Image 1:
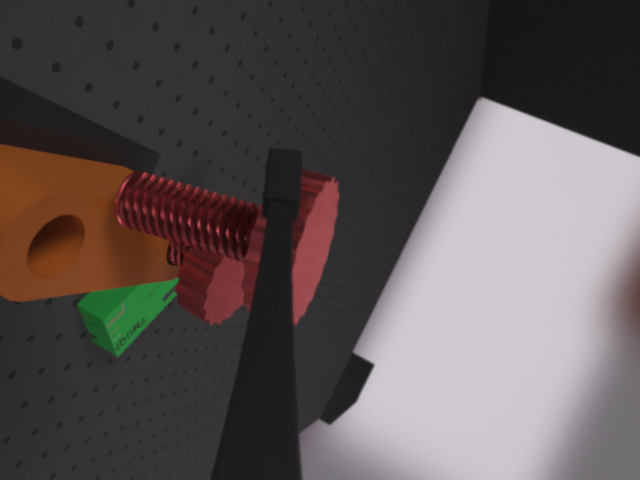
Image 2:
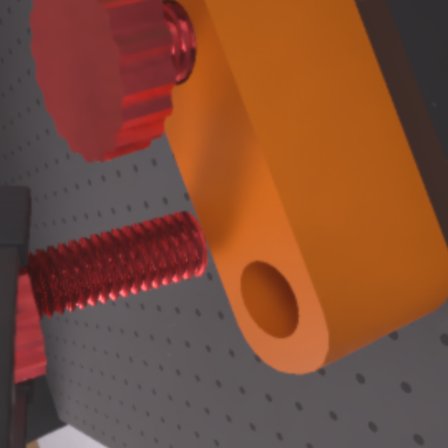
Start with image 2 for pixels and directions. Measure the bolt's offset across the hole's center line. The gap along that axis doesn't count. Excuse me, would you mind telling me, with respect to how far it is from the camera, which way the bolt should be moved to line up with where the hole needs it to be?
Nearer the camera
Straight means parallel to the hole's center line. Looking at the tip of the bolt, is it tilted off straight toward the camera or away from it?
Toward
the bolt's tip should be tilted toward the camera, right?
no
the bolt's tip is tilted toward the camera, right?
yes
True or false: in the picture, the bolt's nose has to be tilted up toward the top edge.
True
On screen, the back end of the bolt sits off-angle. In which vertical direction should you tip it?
Down
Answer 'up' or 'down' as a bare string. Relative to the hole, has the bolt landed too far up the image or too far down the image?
up
